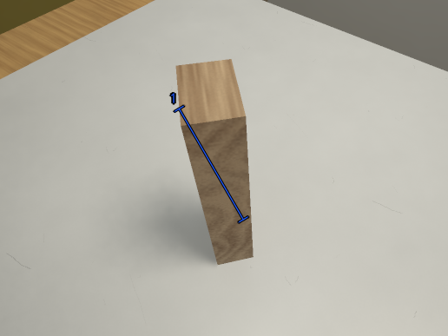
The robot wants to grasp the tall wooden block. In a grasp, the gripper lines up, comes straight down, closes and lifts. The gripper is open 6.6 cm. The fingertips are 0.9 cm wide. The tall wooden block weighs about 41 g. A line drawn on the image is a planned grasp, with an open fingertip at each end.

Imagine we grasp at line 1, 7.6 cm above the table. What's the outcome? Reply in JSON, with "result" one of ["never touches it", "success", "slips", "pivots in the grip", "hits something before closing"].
{"result": "success"}
